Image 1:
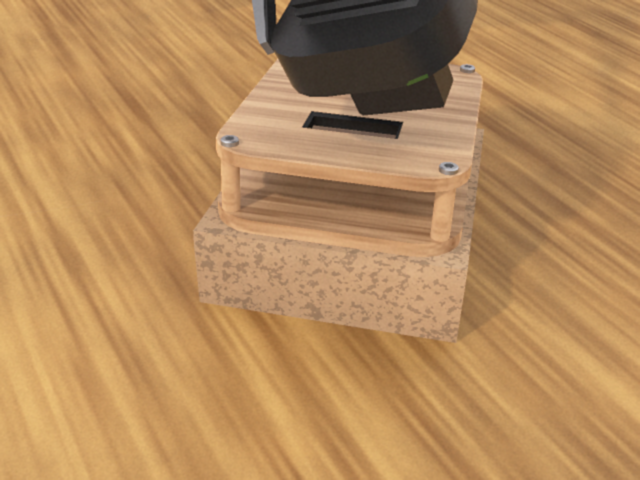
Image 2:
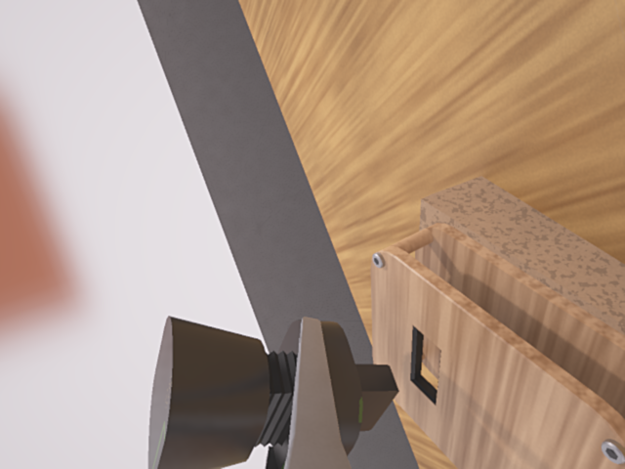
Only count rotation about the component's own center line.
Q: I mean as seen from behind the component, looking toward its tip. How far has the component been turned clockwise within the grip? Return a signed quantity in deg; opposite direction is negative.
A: 17
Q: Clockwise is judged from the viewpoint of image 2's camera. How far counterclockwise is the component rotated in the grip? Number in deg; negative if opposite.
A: -17
